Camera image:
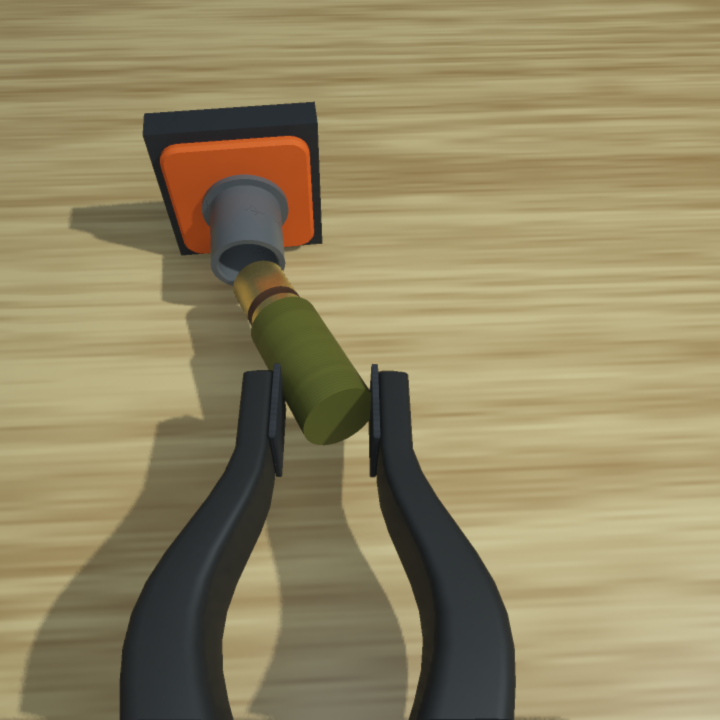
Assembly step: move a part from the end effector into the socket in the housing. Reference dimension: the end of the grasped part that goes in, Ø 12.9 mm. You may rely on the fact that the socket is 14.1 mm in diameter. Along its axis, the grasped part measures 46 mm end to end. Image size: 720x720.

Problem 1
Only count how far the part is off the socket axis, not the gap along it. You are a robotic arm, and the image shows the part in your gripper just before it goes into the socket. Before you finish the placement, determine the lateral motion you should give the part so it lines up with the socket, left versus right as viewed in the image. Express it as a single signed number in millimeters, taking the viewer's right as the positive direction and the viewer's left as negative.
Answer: -2.1 mm
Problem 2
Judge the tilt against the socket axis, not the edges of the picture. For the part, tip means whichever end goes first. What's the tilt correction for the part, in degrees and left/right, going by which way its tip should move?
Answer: 18° right
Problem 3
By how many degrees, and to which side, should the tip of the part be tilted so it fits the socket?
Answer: 18° to the right
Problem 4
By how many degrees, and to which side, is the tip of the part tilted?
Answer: 18° to the left
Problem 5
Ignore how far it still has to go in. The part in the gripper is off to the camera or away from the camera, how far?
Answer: Away from the camera, 1.4 mm.
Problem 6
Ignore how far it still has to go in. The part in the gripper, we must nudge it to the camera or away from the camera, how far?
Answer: To the camera, 1.4 mm.
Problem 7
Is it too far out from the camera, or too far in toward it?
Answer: Too far out from the camera, 1.4 mm.
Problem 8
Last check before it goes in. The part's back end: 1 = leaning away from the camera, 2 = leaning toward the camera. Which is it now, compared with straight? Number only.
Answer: 2
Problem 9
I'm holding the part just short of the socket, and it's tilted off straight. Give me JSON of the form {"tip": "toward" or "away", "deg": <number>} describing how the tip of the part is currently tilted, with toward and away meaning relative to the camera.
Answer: {"tip": "away", "deg": 14}
